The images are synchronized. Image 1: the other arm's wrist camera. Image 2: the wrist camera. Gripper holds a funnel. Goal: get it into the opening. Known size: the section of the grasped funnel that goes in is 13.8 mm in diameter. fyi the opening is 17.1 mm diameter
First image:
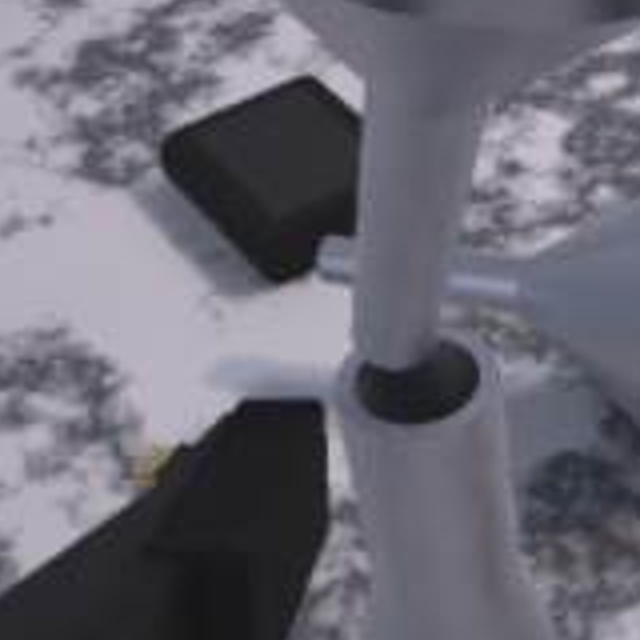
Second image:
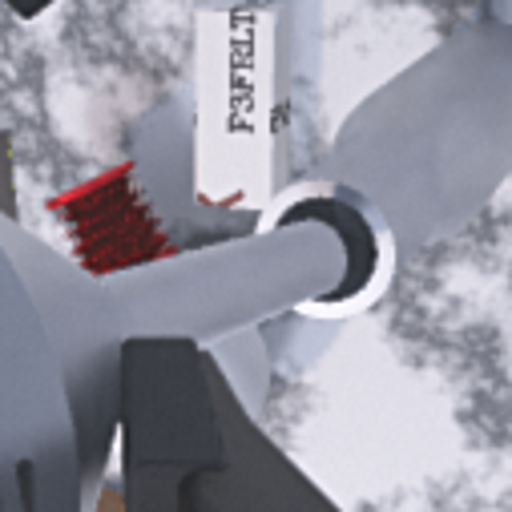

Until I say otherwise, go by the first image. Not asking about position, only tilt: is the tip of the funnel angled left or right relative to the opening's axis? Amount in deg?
Left, 10°

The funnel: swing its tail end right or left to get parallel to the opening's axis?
Left

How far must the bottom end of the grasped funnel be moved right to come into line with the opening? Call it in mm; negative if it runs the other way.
+2.0

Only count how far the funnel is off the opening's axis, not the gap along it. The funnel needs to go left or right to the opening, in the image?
Right

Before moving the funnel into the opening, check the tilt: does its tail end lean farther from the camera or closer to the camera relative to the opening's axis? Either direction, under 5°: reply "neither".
Closer

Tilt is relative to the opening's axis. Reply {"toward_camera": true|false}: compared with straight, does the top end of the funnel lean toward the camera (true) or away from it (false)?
{"toward_camera": true}
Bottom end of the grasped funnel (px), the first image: x=393, y=334
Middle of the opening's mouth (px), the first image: x=416, y=379
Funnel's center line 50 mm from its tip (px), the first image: x=431, y=62
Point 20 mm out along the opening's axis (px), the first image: x=398, y=264
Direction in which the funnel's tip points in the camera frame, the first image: [-0.17, 0.56, 0.81]
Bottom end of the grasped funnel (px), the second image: x=314, y=257
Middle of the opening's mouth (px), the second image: x=323, y=250
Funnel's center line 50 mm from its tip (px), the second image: x=88, y=337
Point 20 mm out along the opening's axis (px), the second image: x=283, y=289
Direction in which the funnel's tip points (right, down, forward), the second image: [0.67, -0.23, 0.71]
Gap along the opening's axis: 8.9 mm
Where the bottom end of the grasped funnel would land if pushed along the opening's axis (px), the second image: x=331, y=240
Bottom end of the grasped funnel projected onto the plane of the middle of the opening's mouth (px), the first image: x=401, y=383
